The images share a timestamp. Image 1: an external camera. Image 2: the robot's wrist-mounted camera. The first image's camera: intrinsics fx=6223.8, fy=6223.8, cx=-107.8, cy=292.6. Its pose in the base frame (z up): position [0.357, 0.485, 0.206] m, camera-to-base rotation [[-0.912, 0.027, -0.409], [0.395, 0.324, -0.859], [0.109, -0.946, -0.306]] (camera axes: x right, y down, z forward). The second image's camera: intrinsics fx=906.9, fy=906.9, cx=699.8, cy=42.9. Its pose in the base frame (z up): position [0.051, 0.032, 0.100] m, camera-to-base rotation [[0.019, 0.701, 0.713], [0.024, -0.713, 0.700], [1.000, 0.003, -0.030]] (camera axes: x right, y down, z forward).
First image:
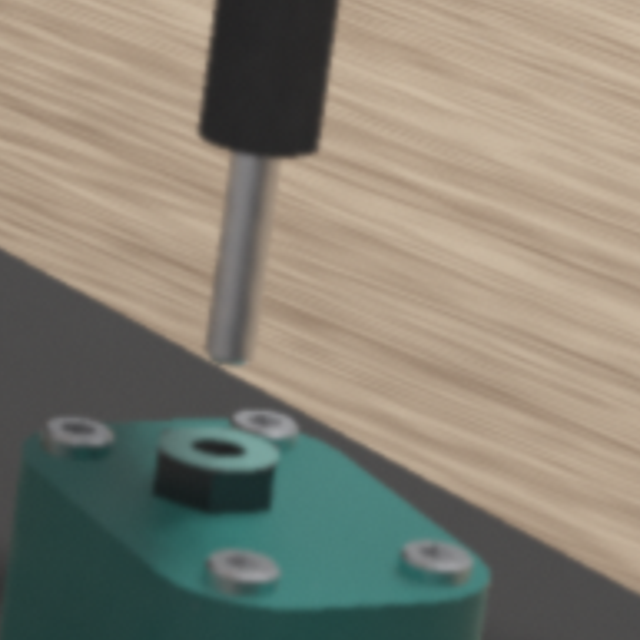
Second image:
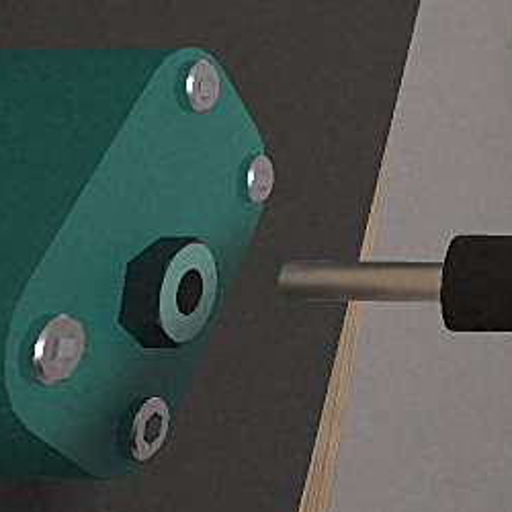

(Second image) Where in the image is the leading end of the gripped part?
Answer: (282, 280)

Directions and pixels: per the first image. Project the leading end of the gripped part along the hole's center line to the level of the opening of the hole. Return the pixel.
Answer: (215, 459)

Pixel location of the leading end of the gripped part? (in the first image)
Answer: (228, 360)

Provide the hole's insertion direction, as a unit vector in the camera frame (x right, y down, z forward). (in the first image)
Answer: [-0.11, 0.95, 0.31]

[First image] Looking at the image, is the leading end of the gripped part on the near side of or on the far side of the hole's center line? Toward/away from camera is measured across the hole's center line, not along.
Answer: Near side

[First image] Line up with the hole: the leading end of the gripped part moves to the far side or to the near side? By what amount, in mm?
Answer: Far side, 2.7 mm

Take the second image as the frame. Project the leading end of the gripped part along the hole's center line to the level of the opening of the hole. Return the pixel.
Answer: (204, 279)

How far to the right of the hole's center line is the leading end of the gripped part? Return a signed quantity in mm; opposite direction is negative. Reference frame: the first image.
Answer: -0.2

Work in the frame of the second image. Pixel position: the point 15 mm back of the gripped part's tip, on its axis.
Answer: (426, 281)

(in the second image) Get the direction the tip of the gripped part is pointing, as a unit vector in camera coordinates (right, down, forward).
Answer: [-1.00, 0.00, 0.04]

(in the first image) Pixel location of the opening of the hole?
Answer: (218, 448)

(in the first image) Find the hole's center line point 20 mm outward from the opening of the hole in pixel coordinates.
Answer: (250, 208)

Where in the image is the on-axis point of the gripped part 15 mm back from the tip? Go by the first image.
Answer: (253, 177)

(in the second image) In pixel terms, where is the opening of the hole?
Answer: (189, 291)

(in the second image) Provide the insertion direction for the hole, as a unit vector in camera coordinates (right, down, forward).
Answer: [-1.00, 0.00, 0.03]
